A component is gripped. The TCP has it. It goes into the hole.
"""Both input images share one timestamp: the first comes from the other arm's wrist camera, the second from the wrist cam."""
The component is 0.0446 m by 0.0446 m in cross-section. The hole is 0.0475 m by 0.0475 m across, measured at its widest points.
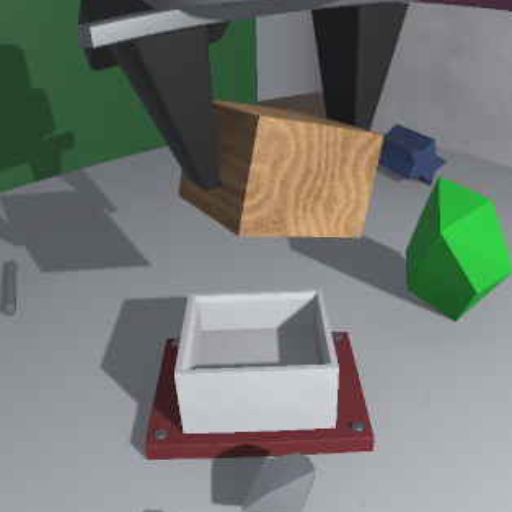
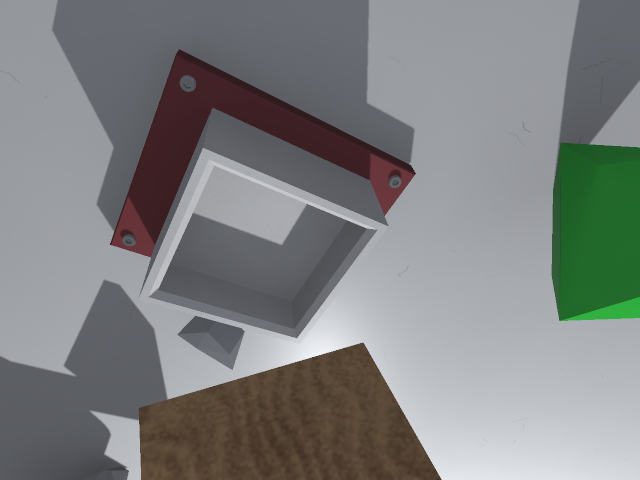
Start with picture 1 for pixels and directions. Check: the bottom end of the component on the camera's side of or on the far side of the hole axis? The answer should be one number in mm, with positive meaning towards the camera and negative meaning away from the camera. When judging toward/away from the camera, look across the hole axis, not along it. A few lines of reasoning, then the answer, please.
Picture 1: leading end at (266, 215), hole at (255, 327)
Picture 2: leading end at (266, 433), hole at (260, 264)
Let g be the gap along the axis, d the offset away from picture 1's camera, and s the offset to the right in picture 1
s ≈ 5.2 mm
In picture 1 it looks 36.2 mm out along the axis: 0.85 g + 0.53 d - 0.01 s = 36.2
In picture 2 it looks 38.3 mm out along the axis: 0.64 g - 0.7 d + 0.32 s = 38.3
Solving: g = 47.9 mm, d = -8.5 mm
So: 8.5
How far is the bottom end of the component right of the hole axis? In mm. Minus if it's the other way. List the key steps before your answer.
Leading end at (266, 215), hole at (255, 327)
Gap along the axis ≈ 48.0 mm
Pushed straight in, it lands at (270, 338)
Its miss has a component of 13.9 px right
Scale that way ≈ 2.68 px/mm
Offset = 13.9 / 2.68 = 5.2 mm
So: 5.2
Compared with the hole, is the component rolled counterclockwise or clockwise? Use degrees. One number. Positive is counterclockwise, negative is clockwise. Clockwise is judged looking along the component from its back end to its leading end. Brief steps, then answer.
Across its leading end, its midline runs from (205, 213) to (320, 217)
Matched to the hole, that would run from (199, 204) to (332, 226)
So it's rolled about 29° counterclockwise
So: 29
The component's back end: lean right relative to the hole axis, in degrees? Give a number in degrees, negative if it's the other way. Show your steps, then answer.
Leading end at (266, 215)
30 mm back along its center line: (283, 125)
If it were straight, that would be at (264, 125)
The difference has a component of 19.6 px right
At about 3.21 px/mm, that's 19.6 / 3.21 = 6.1 mm
Its back end leans asin(6.1 / 30) = 12° that way, so its leading end points left
So: 12
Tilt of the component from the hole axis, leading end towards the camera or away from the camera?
towards
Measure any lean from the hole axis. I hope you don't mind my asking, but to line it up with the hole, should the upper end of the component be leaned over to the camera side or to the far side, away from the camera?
Camera side
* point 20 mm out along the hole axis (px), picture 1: (253, 280)
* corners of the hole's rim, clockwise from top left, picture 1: (198, 298), (312, 294), (324, 360), (188, 366)
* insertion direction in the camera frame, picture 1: [0.01, 0.85, 0.53]
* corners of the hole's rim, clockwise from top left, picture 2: (213, 169), (368, 232), (294, 333), (156, 294)
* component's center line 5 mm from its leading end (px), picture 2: (272, 454)
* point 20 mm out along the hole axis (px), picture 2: (260, 313)
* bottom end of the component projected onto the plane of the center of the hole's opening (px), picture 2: (264, 287)
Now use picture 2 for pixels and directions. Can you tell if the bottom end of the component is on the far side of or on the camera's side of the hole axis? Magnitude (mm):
far side, 9.7 mm
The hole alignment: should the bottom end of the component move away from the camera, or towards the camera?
towards
